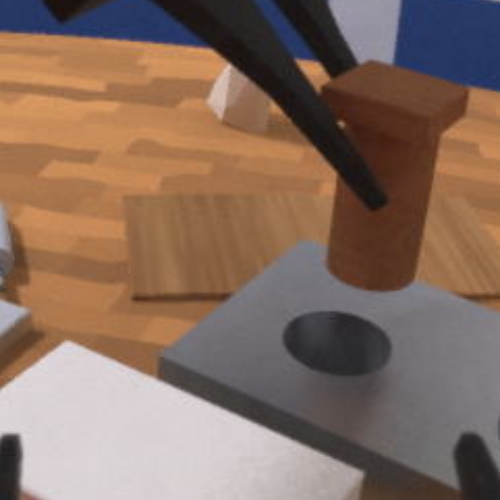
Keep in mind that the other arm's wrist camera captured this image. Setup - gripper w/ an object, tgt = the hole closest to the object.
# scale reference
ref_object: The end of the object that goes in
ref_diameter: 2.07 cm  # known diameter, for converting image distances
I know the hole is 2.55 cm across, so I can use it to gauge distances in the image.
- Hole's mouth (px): [337, 342]
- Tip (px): [370, 267]
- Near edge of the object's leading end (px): [367, 290]
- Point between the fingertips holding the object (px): [392, 186]
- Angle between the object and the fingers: 42°
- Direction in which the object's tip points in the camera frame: [0.00, 0.76, 0.65]
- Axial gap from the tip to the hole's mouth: 15.1 mm
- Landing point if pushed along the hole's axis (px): [361, 322]

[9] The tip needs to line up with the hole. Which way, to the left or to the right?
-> Left

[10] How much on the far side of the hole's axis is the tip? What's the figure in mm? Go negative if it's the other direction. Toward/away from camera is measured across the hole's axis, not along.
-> 9.9
